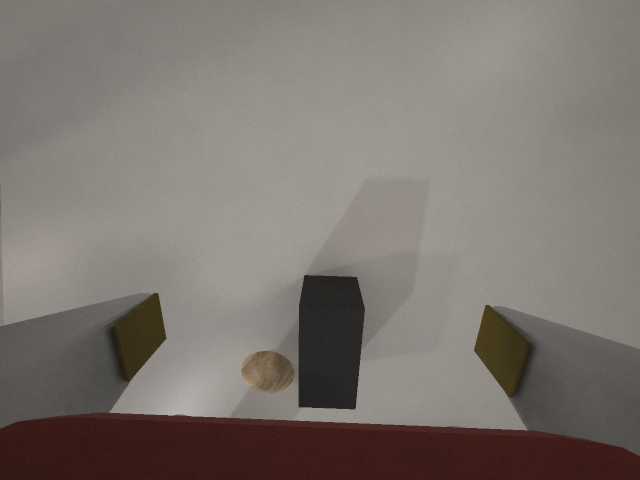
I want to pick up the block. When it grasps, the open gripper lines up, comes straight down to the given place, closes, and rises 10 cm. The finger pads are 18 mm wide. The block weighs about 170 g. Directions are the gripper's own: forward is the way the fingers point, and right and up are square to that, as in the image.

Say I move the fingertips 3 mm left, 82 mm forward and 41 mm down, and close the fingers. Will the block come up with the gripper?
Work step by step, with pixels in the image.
Open fingertips: (237, 297) and (394, 302)
Their height above the table: 44 mm
Way in: clear.
The fingers overlap it by 4 mm from their tips.
Width at the pads: 44 mm
Once gripped, the pads press on it head-on.
Weight: about 170 g
Center of mass: (328, 339), 43 mm horizontally from the middle of where it's gripped
The pads can hold that.
Answer: Yes

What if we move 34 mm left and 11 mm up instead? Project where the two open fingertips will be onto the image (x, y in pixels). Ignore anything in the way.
(53, 283) and (379, 295)

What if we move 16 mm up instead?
(155, 272) and (490, 284)

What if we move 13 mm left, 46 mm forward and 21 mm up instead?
(184, 221) and (407, 228)

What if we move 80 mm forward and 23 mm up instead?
(235, 205) and (413, 211)

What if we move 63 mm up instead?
(127, 111) and (530, 123)

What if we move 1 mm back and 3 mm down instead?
(162, 324) and (479, 336)

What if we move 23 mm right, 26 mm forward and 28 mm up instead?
(247, 220) and (516, 229)

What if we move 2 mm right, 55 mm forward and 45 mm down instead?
(233, 328) and (414, 335)
